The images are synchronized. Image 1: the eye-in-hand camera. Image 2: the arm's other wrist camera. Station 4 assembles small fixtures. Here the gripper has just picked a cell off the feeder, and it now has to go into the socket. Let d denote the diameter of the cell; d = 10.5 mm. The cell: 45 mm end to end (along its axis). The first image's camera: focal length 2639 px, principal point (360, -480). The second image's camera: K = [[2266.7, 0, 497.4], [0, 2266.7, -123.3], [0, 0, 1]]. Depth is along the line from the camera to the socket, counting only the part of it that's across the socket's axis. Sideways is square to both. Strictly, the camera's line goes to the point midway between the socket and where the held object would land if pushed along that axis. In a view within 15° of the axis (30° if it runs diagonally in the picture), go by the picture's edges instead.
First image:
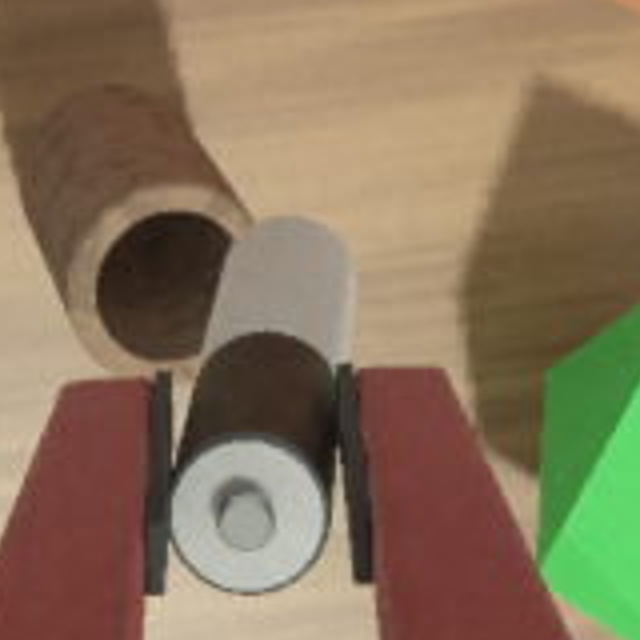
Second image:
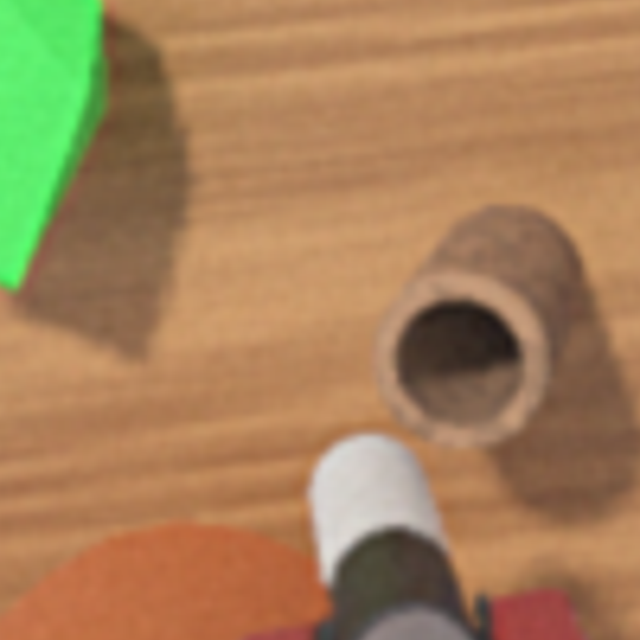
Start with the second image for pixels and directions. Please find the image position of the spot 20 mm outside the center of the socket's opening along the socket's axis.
(421, 424)

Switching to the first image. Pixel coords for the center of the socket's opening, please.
(171, 286)

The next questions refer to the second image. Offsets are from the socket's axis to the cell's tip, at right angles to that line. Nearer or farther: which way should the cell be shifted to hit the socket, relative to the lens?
Nearer

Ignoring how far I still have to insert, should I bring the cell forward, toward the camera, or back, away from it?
I should bring it forward.

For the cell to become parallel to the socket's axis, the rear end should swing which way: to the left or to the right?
left

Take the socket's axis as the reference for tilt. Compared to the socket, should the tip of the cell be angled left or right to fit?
Right.

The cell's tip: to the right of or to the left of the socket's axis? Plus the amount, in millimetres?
left, 1.0 mm

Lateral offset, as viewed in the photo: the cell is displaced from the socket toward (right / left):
Left

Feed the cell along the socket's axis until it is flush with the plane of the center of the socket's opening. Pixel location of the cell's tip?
(407, 427)

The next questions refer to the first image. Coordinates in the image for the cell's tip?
(289, 279)

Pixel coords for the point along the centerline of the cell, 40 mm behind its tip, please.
(252, 489)

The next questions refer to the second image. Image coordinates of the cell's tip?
(368, 490)

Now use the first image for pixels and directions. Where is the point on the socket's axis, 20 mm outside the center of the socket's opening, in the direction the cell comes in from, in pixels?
(218, 370)

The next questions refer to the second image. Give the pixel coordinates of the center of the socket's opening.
(459, 362)

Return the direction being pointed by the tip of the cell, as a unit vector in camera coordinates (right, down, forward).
[-0.13, -0.04, 0.99]

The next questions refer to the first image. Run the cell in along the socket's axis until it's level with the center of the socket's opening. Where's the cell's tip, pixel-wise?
(240, 208)

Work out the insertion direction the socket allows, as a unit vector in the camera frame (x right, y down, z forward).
[-0.25, -0.05, 0.97]

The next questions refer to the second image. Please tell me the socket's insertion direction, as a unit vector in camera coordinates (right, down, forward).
[0.15, -0.07, 0.99]

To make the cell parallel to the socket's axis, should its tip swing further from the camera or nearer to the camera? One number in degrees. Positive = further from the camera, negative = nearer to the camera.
-10.1

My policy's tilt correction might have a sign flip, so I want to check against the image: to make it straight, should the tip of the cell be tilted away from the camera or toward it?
The tip should be tilted toward the camera.

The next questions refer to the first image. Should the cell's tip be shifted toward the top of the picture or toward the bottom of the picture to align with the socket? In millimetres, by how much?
down, 6.2 mm

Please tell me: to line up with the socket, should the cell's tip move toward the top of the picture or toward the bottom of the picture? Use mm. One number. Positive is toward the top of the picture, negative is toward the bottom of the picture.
-6.2
